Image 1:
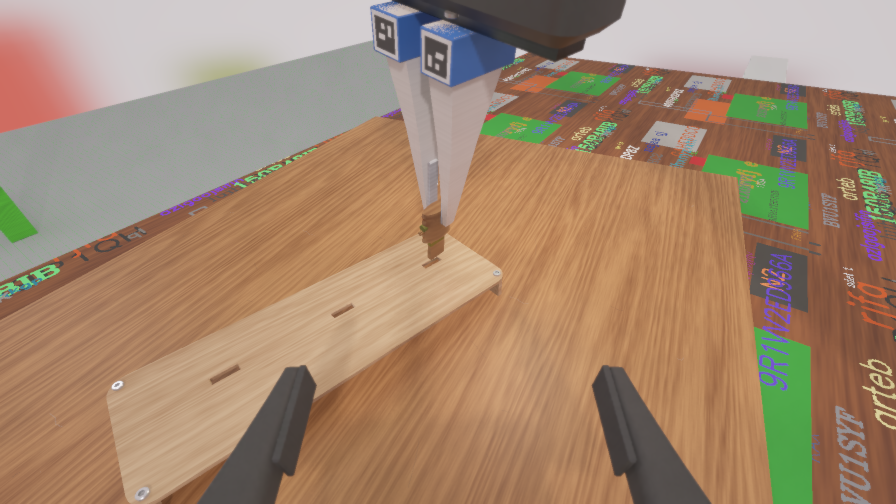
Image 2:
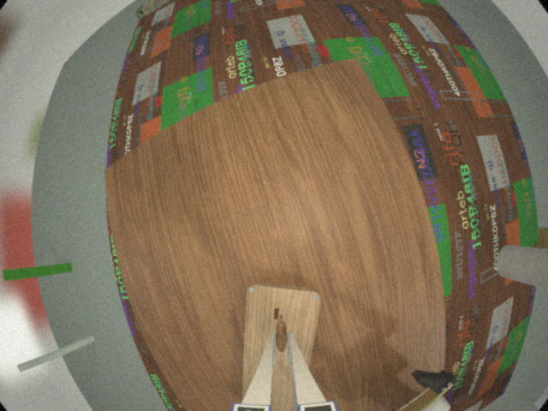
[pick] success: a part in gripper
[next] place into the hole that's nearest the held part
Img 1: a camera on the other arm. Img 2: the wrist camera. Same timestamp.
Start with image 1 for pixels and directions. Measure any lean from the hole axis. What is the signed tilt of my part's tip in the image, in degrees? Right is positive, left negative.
-3°
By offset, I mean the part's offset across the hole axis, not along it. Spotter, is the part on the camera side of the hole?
Yes
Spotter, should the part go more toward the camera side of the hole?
No
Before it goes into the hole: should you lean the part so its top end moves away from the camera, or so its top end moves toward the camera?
away
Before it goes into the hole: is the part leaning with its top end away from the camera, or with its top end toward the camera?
toward
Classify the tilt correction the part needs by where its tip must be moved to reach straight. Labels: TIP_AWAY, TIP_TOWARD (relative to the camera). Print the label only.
TIP_TOWARD
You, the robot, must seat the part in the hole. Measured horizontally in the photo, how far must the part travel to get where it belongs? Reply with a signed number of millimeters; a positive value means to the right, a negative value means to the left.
-3 mm
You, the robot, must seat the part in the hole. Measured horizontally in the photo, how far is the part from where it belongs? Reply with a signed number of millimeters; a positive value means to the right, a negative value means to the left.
+3 mm
